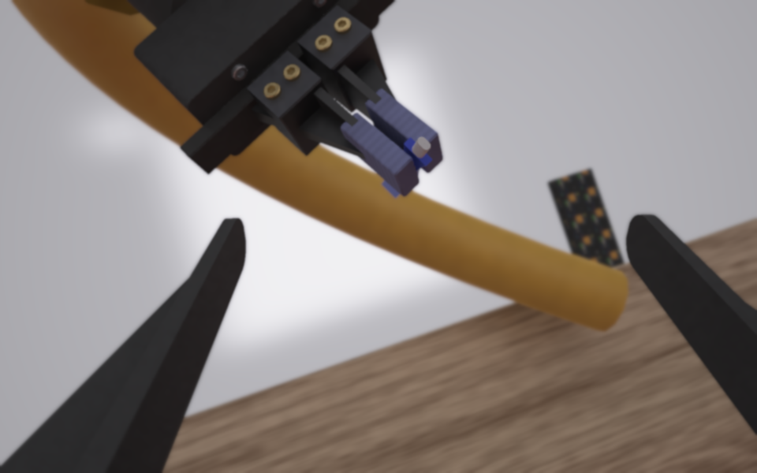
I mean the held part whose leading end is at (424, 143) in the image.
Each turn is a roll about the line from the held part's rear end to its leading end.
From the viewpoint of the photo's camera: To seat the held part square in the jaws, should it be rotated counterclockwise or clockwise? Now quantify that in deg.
Clockwise, 0.2 degrees

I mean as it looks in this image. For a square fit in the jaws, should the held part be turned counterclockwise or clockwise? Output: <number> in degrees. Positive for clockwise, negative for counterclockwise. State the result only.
0.2

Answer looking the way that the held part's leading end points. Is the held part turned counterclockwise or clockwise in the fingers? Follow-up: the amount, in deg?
Clockwise, 0.2 degrees
